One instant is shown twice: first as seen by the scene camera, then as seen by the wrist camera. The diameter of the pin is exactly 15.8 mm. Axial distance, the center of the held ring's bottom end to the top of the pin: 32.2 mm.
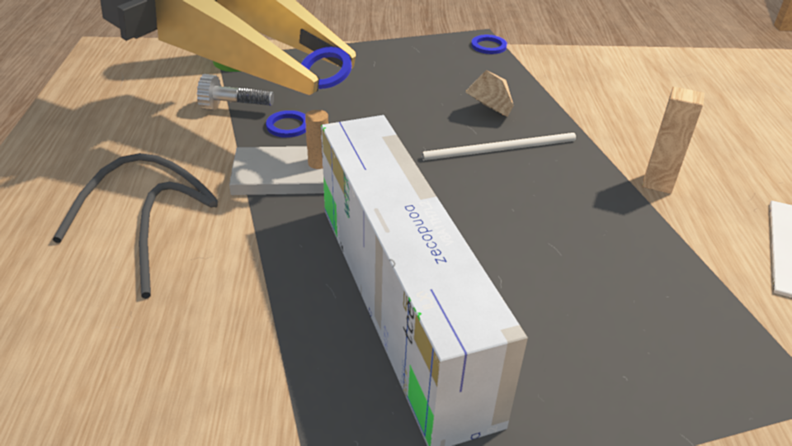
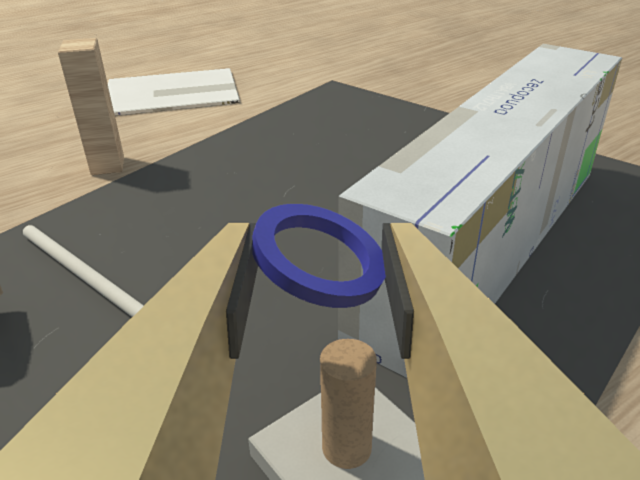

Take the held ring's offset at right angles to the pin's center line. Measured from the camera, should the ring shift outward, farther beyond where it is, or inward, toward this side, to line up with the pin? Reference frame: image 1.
Inward

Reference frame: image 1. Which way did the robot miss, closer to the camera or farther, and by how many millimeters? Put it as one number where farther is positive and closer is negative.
+4 mm

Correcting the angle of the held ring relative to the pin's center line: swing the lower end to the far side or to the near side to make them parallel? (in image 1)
near side

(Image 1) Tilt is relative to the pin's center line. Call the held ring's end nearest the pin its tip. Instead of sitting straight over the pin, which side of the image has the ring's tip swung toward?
Right

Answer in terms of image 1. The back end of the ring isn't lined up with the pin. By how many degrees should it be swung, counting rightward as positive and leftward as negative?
+14°
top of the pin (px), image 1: [316, 115]
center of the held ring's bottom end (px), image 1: [326, 70]
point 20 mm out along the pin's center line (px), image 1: [315, 89]
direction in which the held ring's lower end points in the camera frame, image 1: [0.18, 0.55, 0.82]
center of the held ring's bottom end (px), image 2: [316, 259]
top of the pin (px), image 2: [348, 358]
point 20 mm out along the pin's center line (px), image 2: [349, 304]
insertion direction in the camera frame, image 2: [0.02, 0.82, 0.58]
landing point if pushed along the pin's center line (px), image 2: [319, 349]
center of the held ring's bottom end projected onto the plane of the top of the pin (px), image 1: [328, 112]
